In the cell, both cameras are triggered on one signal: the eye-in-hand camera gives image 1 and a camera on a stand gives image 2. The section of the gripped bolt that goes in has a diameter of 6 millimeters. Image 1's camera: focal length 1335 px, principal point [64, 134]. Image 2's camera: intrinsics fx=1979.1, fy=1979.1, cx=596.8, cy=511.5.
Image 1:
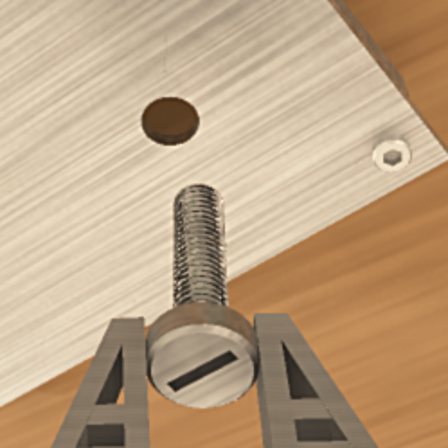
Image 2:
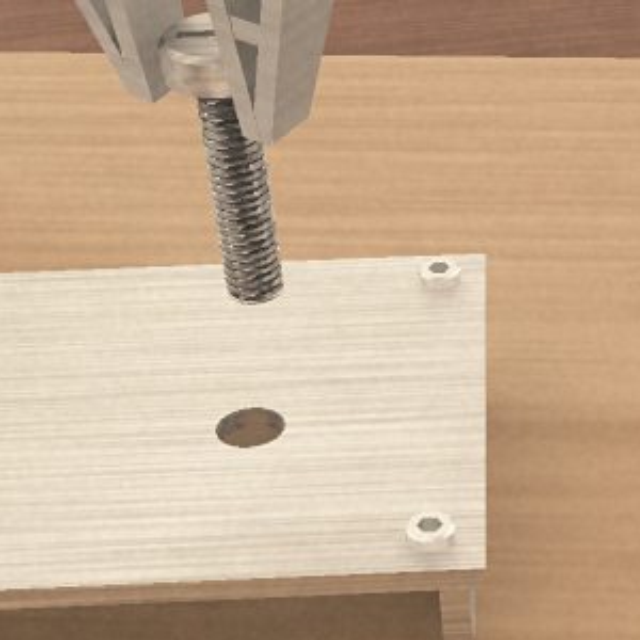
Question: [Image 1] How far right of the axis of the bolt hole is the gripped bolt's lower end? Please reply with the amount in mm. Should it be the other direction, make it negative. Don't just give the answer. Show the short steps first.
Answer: Leading end at [198, 202], bolt hole at [170, 121]
Gap along the axis ≈ 18.2 mm
Pushed straight in, it lands at [196, 118]
Its miss has a component of 26.3 px right
Scale that way ≈ 7.8 px/mm
Offset = 26.3 / 7.8 = 3.4 mm
Answer: 3.4
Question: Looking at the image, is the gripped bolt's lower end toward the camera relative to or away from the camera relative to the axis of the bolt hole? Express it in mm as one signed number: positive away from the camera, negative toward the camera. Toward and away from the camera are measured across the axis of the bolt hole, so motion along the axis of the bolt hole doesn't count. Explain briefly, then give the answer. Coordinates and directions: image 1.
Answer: Image 1: leading end at [198, 202], bolt hole at [170, 121]
Image 2: leading end at [255, 290], bolt hole at [250, 427]
Let g be the gap along the axis, d the offset away from image 1's camera, and s the offset to the right in image 1
s ≈ 3.4 mm
In image 1 it looks 9.5 mm out along the axis: 0.55 g + 0.84 d - 0.02 s = 9.5
In image 2 it looks 13.8 mm out along the axis: 0.83 g - 0.39 d - 0.41 s = 13.8
Solving: g = 18.1 mm, d = -0.5 mm
Answer: -0.5
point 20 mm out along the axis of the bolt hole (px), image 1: [169, 215]
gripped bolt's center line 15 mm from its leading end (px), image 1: [200, 285]
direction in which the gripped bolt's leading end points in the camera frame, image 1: [0.07, -0.55, 0.83]
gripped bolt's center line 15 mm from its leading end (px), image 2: [236, 159]
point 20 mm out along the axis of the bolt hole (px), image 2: [225, 268]
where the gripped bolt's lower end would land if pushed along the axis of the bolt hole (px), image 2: [276, 434]
